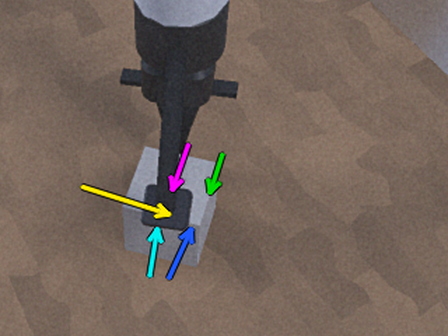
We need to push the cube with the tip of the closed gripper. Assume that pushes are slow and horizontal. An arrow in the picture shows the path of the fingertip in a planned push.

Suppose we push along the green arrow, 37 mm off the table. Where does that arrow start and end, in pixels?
From (222, 154) to (210, 192)

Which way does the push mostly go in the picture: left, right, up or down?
down

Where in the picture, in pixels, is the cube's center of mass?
(171, 207)

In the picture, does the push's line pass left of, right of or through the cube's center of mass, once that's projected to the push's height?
Right of it

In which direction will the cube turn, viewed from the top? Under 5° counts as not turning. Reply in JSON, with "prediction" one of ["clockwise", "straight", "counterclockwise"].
{"prediction": "clockwise"}
